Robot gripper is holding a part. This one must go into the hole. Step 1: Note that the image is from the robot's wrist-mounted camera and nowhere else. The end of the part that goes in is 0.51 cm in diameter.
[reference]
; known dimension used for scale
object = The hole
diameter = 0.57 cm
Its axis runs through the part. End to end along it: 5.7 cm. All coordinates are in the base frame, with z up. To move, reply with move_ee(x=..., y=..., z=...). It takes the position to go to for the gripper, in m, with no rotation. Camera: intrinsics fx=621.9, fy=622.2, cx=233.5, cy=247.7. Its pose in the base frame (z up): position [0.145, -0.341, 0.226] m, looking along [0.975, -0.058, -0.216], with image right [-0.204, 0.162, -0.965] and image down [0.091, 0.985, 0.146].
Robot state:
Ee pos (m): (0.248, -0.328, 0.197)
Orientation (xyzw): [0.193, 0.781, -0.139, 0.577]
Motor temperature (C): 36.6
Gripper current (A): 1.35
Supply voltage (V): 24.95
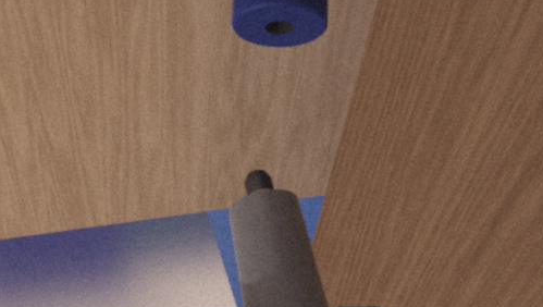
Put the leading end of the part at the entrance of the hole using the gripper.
move_ee(x=0.248, y=-0.355, z=0.188)
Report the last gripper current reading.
1.35 A
